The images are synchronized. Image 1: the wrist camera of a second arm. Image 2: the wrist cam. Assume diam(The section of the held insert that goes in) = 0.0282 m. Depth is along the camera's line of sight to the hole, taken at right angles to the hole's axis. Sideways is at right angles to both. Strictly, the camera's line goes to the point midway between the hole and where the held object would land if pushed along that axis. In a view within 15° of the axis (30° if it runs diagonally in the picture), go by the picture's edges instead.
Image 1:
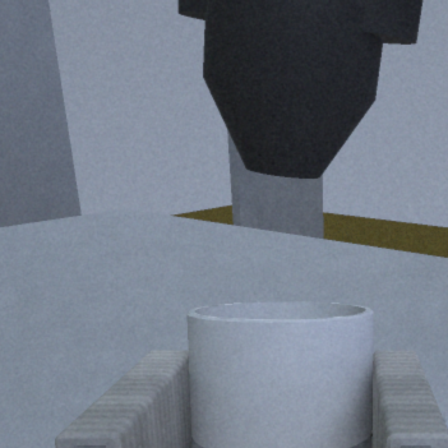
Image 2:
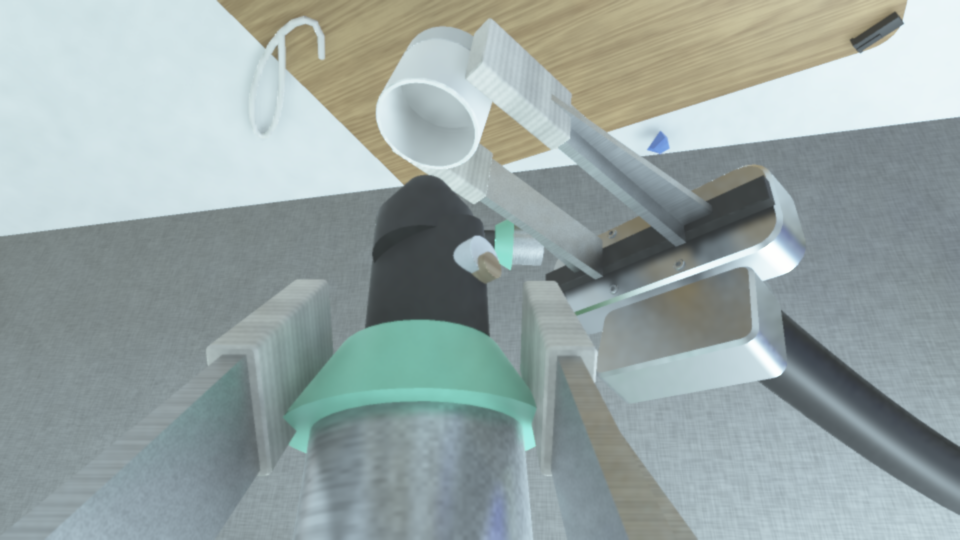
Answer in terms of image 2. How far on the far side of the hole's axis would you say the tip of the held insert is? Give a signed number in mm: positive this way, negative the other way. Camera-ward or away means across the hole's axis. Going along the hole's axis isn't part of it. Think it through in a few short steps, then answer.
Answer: Image 2: tip at [427, 190], hole at [427, 127]
Image 1: tip at [283, 172], hole at [281, 309]
Let g be the gap along the axis, d the offset away from image 2's camera, and s the offset to the right in image 2
s ≈ 7.3 mm
In image 2 it looks 16.4 mm out along the axis: 0.65 g + 0.76 d - 0.03 s = 16.4
In image 1 it looks 23.5 mm out along the axis: 1.0 g - 0.02 d - 0.1 s = 23.5
Solving: g = 24.3 mm, d = 1.1 mm
Answer: 1.1
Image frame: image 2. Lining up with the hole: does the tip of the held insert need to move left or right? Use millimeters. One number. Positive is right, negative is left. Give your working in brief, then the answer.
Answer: Tip at [427, 190], hole at [427, 127]
Gap along the axis ≈ 24.4 mm
Pushed straight in, it lands at [446, 139]
Its miss has a component of 22.7 px right
Scale that way ≈ 3.1 px/mm
Offset = 22.7 / 3.1 = 7.3 mm
Answer: -7.3
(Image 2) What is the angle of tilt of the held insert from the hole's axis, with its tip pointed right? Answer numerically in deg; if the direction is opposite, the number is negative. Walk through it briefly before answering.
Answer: Tip at [427, 190]
50 mm back along its center line: [422, 340]
If it were straight, that would be at [371, 332]
The difference has a component of 50.0 px right
At about 4.15 px/mm, that's 50.0 / 4.15 = 12.0 mm
Its back end leans asin(12.0 / 50) = 14° that way, so its tip points left
Answer: -14
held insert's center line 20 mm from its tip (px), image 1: [294, 44]
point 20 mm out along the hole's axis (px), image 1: [280, 201]
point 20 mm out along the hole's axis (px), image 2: [409, 167]
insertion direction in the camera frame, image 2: [0.20, -0.78, 0.59]
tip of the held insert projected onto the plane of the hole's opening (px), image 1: [285, 313]
